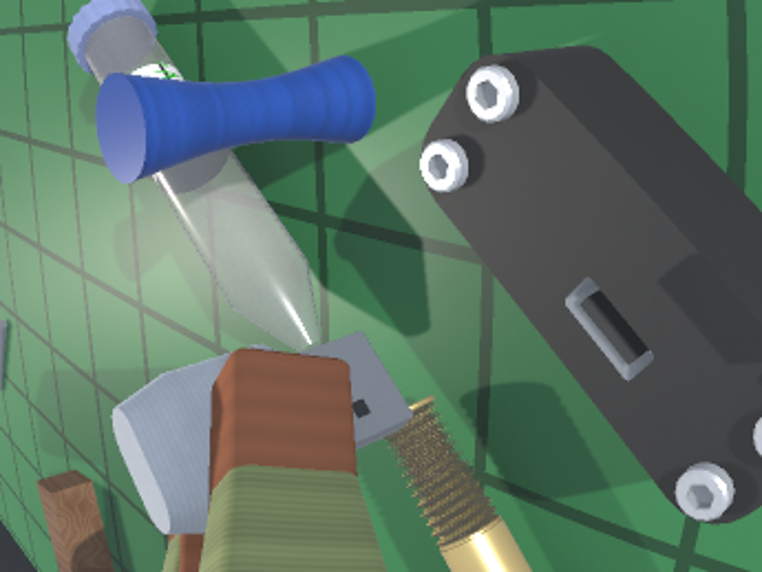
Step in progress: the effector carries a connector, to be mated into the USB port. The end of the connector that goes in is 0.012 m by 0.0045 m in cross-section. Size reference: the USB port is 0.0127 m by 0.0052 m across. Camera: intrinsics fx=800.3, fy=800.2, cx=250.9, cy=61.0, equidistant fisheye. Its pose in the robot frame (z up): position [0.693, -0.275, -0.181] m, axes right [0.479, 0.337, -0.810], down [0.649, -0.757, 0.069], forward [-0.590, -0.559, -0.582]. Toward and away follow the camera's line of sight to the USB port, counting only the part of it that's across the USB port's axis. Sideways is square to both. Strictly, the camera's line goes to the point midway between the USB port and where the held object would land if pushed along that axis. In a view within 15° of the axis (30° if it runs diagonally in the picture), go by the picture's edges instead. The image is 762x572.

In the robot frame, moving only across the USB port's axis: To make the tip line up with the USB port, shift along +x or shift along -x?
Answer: +x
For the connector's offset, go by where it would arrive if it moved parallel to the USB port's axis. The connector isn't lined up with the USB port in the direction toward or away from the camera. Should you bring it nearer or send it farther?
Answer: Nearer
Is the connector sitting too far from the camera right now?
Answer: Yes
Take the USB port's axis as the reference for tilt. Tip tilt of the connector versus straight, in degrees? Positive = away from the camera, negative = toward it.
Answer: -6°
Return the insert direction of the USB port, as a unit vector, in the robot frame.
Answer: [0.00, 0.00, -1.00]
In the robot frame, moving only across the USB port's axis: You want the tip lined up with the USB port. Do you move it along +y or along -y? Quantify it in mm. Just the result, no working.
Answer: +y, 15.4 mm
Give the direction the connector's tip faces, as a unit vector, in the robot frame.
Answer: [0.04, 0.10, -0.99]
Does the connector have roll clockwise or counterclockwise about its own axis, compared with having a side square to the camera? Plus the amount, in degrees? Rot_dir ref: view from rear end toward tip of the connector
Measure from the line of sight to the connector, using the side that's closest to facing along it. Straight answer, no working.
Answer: Counterclockwise, 14 degrees
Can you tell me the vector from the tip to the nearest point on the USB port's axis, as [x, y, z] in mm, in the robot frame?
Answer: [11.0, 15.4, 0.0]
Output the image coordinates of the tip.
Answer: (381, 380)
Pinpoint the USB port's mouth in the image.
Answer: (608, 329)
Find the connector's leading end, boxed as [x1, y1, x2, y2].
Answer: [348, 328, 416, 430]
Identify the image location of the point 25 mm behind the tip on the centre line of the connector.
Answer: (184, 455)
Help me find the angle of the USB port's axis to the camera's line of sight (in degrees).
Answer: 35 degrees
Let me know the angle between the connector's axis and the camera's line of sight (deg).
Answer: 57 degrees
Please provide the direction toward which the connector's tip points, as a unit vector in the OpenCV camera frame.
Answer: [0.86, -0.12, 0.50]
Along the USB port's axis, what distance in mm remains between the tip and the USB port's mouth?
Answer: 19.1 mm
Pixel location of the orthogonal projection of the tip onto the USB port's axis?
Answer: (511, 389)
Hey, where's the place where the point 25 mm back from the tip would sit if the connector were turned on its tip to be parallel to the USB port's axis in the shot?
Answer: (195, 454)
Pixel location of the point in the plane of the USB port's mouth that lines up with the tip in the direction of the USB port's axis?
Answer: (485, 331)
